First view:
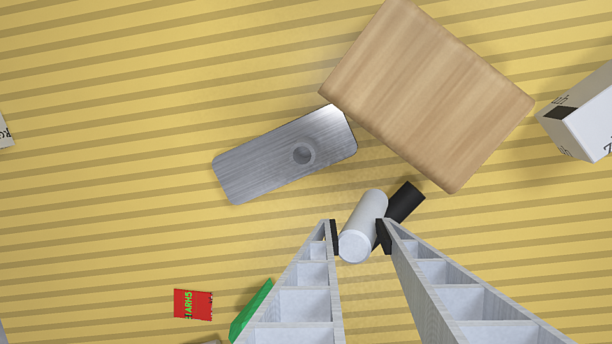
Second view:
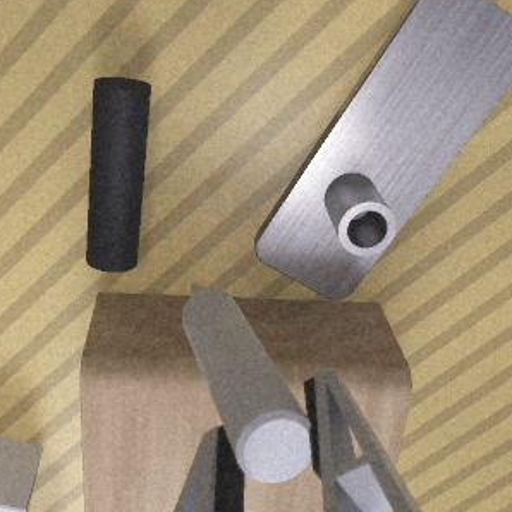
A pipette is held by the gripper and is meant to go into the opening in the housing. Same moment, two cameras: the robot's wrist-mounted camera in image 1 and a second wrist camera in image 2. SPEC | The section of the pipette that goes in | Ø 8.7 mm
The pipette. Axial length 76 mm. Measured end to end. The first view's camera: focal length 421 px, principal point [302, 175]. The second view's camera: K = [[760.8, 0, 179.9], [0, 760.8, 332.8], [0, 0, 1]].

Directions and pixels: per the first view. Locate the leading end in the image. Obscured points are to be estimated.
[380, 190]
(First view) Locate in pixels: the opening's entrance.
[302, 155]
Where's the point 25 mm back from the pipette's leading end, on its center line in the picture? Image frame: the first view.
[373, 204]
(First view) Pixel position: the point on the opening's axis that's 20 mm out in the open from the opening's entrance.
[298, 162]
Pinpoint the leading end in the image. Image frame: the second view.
[194, 285]
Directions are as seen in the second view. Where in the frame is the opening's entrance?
[367, 229]
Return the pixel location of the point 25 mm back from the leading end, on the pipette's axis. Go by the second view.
[214, 323]
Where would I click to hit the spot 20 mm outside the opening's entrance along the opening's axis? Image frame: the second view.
[385, 263]
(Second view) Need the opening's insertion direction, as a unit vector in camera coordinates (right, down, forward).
[0.02, -0.49, 0.87]
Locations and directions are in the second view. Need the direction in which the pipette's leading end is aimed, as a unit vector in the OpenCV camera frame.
[-0.14, -0.37, 0.92]
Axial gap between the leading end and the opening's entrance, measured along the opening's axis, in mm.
9.9 mm
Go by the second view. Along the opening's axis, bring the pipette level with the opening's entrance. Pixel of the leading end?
[194, 268]
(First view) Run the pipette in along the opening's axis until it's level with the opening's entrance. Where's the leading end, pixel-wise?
[378, 185]
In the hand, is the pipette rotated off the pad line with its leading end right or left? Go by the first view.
right
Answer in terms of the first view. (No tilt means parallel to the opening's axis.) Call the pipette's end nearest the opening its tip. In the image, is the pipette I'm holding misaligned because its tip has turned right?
Yes
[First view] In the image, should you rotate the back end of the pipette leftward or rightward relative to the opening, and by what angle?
Rightward, 12°
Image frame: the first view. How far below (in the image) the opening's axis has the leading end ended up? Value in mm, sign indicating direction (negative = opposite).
15.2
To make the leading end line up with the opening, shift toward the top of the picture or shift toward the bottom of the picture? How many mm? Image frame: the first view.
15.2 mm up
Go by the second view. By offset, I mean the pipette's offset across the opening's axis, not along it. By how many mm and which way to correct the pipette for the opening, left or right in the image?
42.6 mm right
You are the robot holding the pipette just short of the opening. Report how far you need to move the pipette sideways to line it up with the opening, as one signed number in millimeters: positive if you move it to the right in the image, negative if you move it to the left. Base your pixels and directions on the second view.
+42.6 mm
